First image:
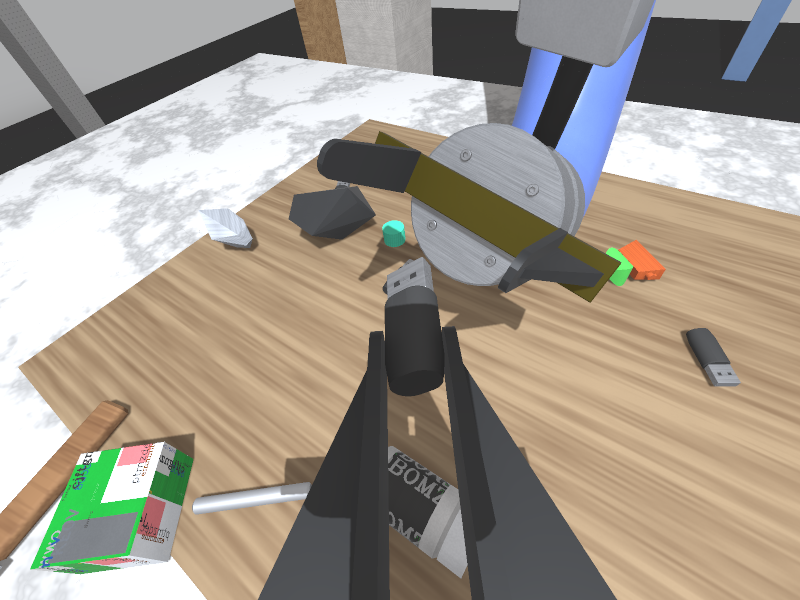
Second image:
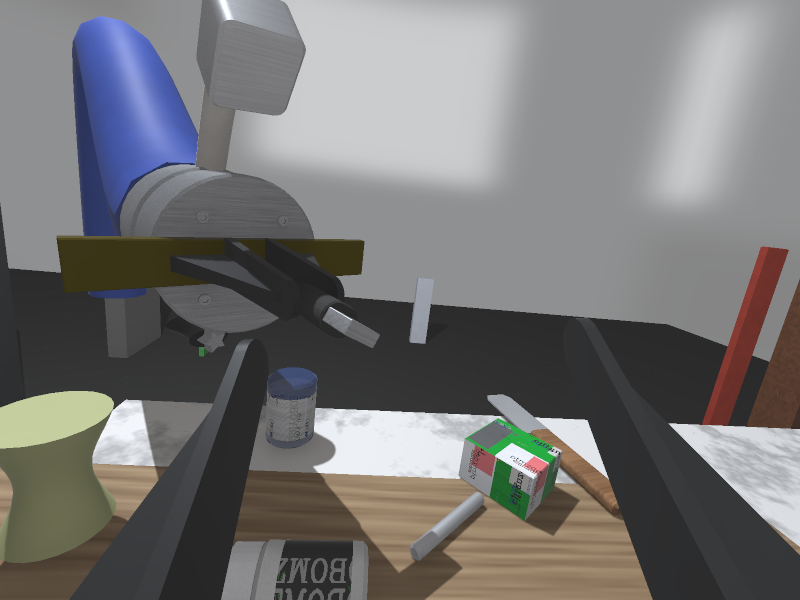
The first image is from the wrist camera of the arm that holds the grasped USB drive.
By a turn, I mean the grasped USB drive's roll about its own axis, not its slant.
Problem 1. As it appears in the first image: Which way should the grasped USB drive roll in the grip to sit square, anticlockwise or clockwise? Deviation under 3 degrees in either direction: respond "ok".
clockwise

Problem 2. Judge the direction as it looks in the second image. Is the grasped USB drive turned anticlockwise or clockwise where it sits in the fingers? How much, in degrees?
31 degrees clockwise

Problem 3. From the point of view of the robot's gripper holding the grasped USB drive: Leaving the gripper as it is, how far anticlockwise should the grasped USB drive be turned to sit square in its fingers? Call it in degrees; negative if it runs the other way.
-31

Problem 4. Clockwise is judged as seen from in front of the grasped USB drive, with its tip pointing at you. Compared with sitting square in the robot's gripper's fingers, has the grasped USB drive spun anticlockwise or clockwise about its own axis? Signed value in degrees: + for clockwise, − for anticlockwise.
31
